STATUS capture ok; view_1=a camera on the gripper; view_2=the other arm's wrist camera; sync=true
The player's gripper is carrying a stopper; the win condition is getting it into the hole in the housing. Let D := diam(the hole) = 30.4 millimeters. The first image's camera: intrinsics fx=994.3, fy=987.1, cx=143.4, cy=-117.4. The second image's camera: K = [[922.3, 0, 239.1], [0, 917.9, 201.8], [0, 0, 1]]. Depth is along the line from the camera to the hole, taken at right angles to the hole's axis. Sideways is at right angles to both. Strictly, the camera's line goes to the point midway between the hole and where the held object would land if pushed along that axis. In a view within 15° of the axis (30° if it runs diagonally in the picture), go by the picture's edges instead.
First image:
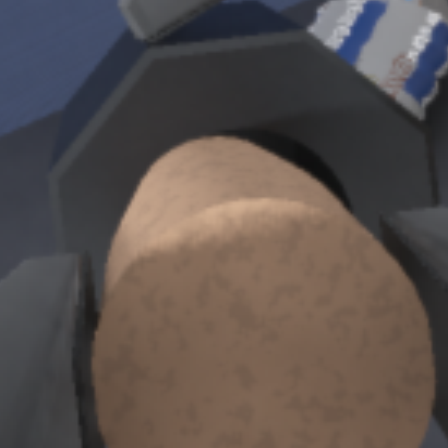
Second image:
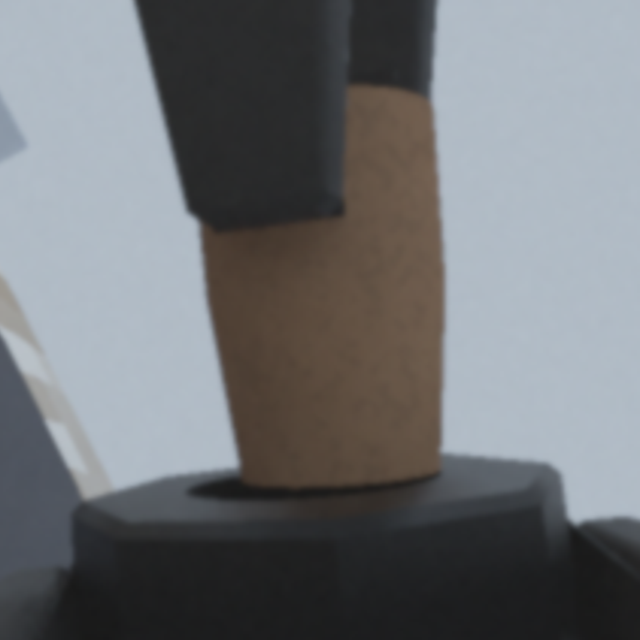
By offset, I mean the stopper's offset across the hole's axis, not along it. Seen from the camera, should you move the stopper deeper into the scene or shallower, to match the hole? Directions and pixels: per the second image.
Shallower
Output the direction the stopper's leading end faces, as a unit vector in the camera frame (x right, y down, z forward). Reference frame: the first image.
[-0.02, 0.04, 1.00]
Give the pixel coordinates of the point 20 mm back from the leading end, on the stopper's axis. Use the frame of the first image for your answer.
(234, 278)
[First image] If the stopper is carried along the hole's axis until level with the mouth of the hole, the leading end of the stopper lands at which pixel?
(218, 224)
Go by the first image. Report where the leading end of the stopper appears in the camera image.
(218, 225)
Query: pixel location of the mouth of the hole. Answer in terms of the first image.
(245, 239)
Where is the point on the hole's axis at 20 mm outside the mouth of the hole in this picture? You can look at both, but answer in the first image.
(269, 295)
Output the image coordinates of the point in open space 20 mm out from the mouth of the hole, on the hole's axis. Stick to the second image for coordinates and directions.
(296, 312)
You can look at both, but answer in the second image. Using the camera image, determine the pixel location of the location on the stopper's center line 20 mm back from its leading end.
(326, 308)
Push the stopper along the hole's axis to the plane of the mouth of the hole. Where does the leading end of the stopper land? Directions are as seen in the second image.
(340, 475)
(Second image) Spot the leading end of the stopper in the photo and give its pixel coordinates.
(340, 473)
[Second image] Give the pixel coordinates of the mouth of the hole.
(311, 480)
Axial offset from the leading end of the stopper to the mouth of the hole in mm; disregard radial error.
0.3 mm
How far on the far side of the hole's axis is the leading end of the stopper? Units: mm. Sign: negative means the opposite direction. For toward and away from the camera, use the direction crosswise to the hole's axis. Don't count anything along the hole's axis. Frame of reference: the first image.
-3.2
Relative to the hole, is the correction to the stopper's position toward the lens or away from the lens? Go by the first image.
Away from the lens
